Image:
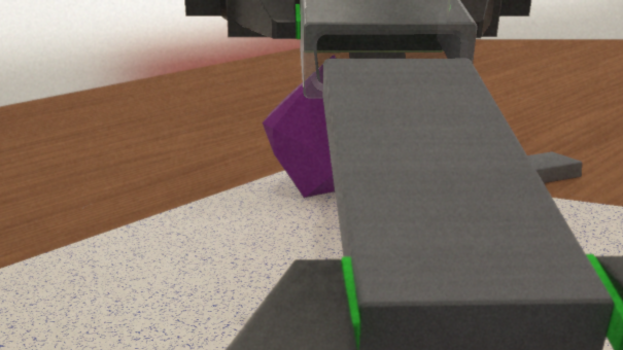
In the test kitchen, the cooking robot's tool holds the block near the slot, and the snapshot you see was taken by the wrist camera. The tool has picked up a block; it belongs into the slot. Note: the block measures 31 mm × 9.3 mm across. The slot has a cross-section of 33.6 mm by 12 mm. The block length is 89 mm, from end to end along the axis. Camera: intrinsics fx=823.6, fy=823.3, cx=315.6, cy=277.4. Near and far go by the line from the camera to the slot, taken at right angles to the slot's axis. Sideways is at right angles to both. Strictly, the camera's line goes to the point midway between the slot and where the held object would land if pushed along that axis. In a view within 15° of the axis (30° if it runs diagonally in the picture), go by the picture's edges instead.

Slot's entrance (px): (388, 61)
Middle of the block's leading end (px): (396, 79)
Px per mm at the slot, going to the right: 4.4
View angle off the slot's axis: 20.2°
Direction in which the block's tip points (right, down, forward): [-0.04, -0.55, 0.83]
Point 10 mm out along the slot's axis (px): (394, 76)
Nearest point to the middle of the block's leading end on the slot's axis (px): (399, 92)
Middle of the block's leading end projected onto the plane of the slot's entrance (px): (386, 49)
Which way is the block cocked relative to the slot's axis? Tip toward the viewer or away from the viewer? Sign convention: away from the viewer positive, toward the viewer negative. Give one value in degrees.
0.2
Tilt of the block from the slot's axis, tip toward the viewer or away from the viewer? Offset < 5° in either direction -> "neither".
neither
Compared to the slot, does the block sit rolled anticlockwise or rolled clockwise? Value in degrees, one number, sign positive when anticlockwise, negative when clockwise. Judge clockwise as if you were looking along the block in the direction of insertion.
0.0
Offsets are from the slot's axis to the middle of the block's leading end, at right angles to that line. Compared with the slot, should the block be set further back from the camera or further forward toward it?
Further back
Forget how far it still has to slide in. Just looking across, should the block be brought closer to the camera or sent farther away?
farther away
